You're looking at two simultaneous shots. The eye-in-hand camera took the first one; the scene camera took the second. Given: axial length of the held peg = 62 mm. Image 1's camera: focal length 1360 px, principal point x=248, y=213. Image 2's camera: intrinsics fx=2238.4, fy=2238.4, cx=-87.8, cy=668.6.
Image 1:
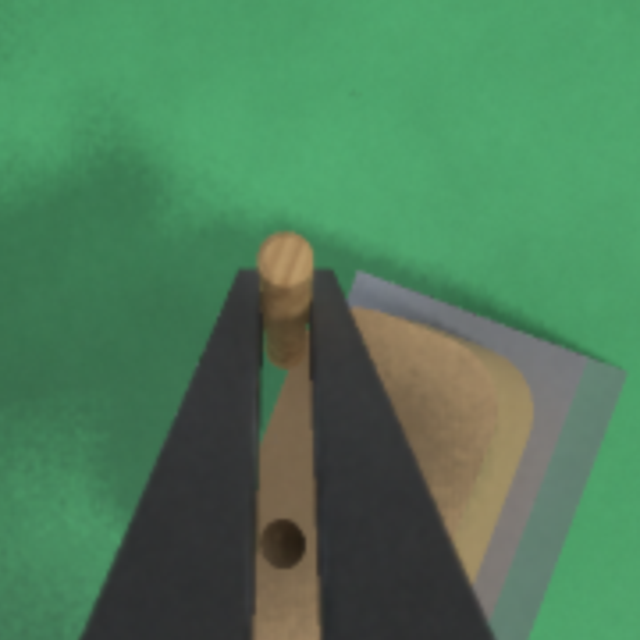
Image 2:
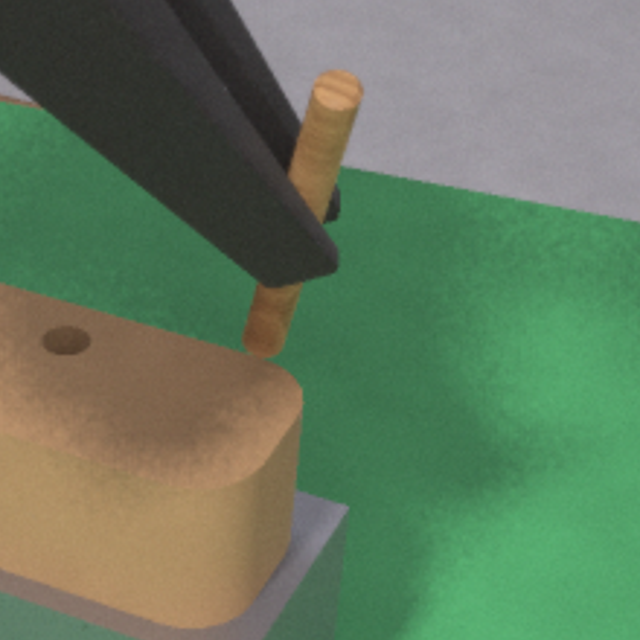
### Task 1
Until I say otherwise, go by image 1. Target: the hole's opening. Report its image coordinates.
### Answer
x=282, y=544
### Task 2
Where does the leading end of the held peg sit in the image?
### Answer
x=285, y=349
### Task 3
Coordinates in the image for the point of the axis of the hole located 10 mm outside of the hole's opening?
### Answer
x=258, y=548
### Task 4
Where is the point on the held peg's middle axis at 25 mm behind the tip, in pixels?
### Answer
x=285, y=319
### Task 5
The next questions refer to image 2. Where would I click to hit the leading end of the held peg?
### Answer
x=262, y=342
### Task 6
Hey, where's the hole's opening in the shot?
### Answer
x=66, y=340
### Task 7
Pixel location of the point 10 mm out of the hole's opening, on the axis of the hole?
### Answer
x=66, y=287
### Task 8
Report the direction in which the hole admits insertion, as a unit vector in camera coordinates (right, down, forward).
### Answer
[0.05, 0.71, 0.70]
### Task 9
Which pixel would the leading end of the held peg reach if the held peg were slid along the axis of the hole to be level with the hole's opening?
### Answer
x=261, y=354
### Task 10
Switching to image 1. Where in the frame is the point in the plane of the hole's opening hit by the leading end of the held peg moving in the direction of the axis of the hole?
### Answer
x=290, y=350
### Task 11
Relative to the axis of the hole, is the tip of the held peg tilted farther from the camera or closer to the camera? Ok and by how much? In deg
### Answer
21 deg farther
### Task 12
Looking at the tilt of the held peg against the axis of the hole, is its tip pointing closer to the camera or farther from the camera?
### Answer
farther
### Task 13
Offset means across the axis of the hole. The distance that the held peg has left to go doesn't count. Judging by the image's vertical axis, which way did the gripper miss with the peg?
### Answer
Up
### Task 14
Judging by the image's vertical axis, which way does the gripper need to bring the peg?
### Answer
Down
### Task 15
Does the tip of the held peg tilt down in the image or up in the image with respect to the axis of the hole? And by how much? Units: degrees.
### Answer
6 deg down
